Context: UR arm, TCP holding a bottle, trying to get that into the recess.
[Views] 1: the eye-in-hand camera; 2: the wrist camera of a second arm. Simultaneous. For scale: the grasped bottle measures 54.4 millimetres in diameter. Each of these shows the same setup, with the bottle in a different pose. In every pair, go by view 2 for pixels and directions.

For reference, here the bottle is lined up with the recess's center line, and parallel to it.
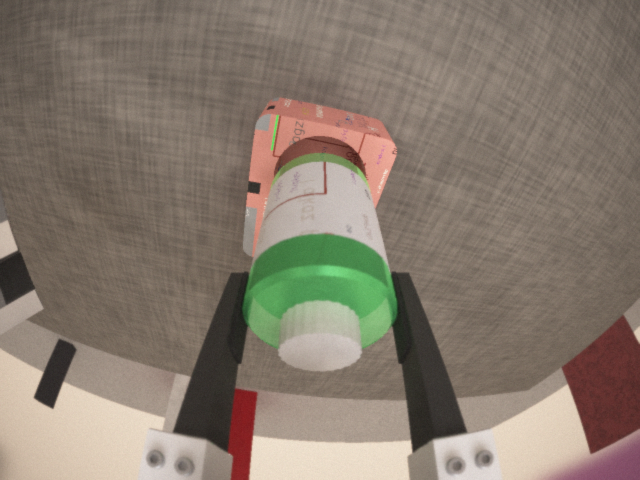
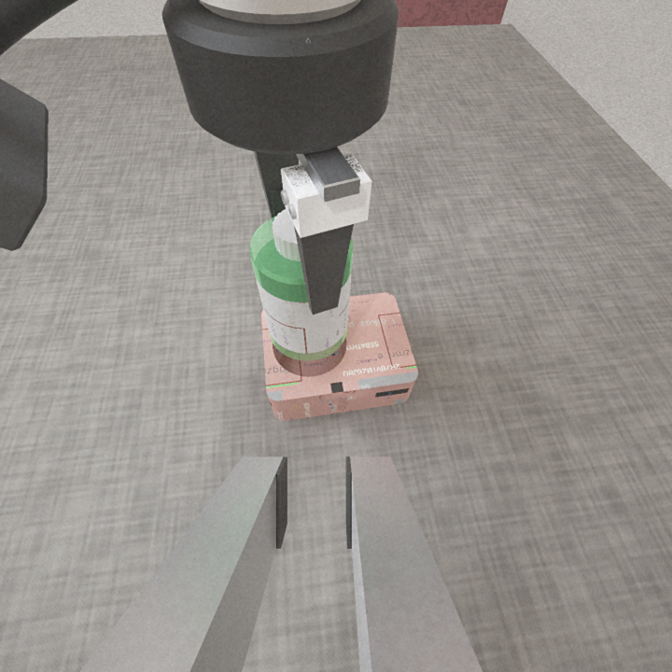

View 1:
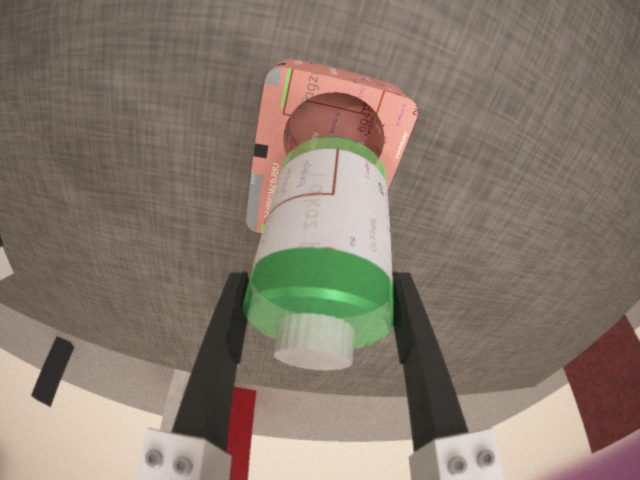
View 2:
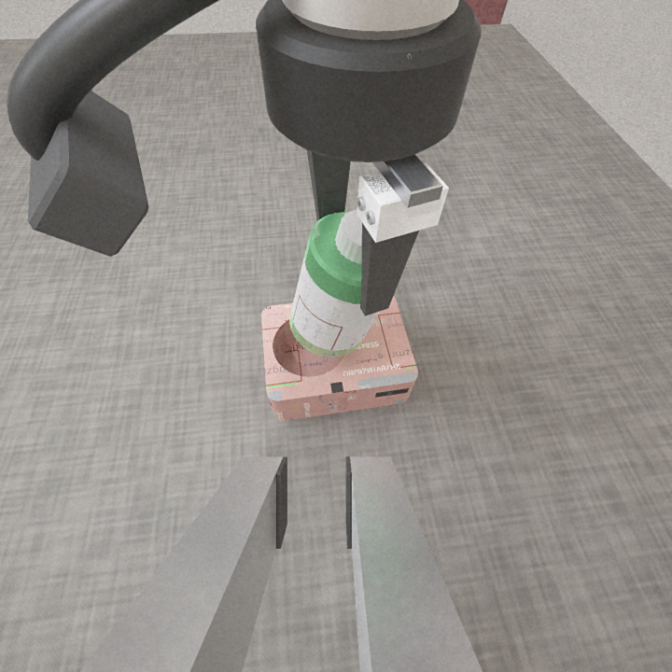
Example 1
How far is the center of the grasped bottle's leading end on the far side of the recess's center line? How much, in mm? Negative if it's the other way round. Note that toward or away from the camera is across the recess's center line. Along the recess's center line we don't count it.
3.8
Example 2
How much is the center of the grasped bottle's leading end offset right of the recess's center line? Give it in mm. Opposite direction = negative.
13.3
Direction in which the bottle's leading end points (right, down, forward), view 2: [-0.24, 0.51, 0.83]

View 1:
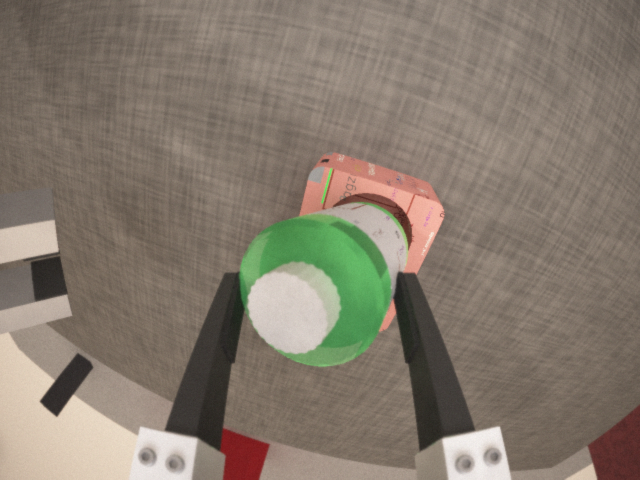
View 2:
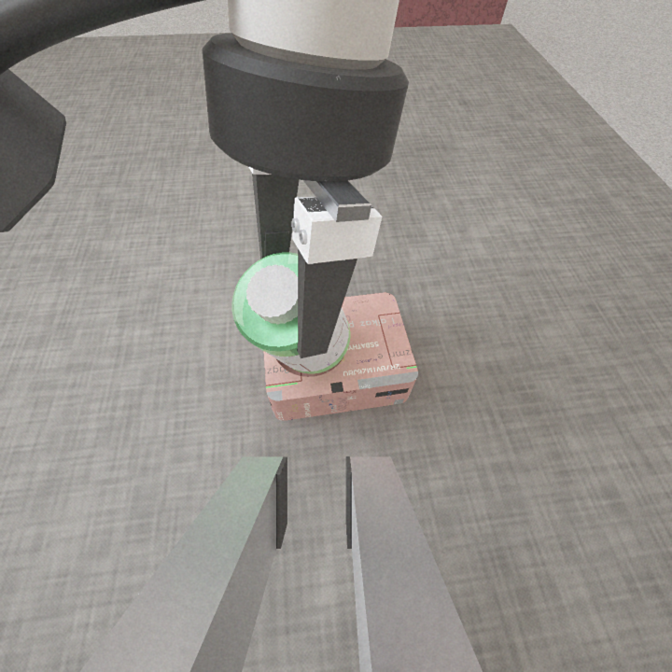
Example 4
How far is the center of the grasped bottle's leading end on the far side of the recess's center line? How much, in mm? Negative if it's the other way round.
-1.5
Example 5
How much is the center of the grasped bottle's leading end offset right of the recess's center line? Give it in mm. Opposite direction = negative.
3.0
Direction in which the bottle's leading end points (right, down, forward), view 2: [0.15, 0.24, 0.96]
